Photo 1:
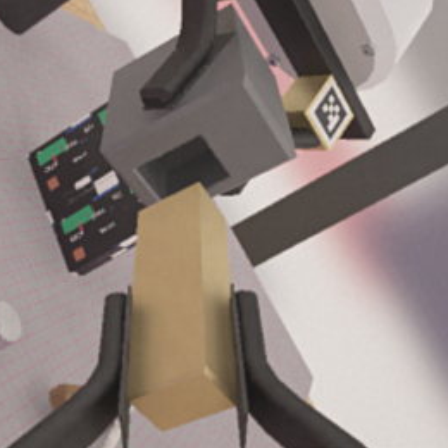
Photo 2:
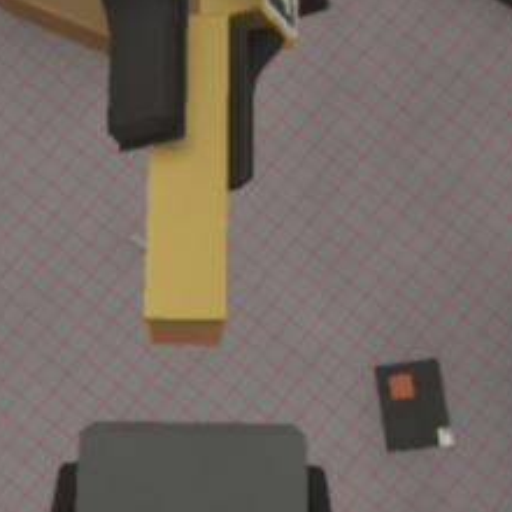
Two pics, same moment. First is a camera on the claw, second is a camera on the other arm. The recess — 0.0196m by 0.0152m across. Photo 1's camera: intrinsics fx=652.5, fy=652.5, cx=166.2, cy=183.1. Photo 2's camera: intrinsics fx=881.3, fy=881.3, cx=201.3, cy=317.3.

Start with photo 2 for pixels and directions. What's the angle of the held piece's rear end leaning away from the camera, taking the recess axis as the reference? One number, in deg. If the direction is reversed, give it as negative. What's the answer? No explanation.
1

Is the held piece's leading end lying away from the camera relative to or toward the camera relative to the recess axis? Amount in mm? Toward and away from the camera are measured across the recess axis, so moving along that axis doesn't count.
0.0 mm

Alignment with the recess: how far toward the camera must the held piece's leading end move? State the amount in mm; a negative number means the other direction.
0.0

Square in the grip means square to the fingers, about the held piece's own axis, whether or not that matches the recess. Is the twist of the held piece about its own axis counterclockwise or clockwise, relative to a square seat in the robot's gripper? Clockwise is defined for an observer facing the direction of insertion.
Counterclockwise
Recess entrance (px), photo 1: (182, 174)
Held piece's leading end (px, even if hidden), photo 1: (182, 212)
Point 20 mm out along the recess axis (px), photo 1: (183, 223)
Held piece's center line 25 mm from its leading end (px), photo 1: (182, 288)
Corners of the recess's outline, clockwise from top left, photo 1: (135, 169), (200, 136), (230, 178), (166, 209)
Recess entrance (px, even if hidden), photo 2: (179, 439)
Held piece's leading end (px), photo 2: (185, 335)
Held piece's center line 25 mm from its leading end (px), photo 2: (187, 188)
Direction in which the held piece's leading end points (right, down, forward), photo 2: [-0.01, 0.97, -0.23]
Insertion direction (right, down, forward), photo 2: [-0.01, 0.97, -0.22]
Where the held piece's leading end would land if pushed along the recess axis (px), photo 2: (183, 440)
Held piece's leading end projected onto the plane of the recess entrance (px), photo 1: (181, 172)

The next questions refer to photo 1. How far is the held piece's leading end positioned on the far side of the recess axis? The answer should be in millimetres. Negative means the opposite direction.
-0.5
